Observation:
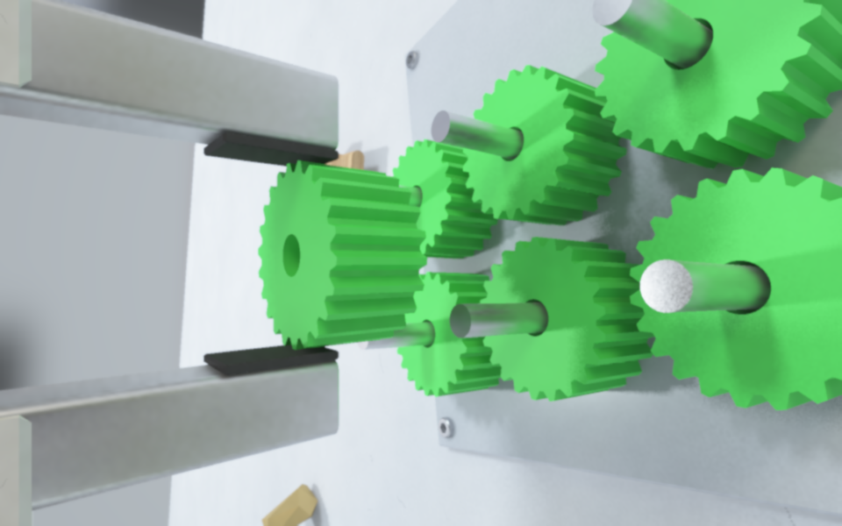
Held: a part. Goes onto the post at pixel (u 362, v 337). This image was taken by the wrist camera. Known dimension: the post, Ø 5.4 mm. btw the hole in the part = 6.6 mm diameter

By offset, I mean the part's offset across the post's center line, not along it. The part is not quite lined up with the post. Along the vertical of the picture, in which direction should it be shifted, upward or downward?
Downward
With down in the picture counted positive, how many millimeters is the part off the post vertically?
-15 mm
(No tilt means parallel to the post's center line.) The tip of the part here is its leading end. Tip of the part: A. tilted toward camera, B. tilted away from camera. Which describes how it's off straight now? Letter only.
B
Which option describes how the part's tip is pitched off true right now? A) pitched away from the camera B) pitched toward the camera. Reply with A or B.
A
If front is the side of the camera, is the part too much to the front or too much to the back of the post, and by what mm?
Too much to the front, 19 mm.
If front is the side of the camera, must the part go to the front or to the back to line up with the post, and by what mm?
To the back, 19 mm.
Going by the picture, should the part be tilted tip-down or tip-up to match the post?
tip-down
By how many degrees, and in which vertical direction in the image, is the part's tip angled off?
2° up
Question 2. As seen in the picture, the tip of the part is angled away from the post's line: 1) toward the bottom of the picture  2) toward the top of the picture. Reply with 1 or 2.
2
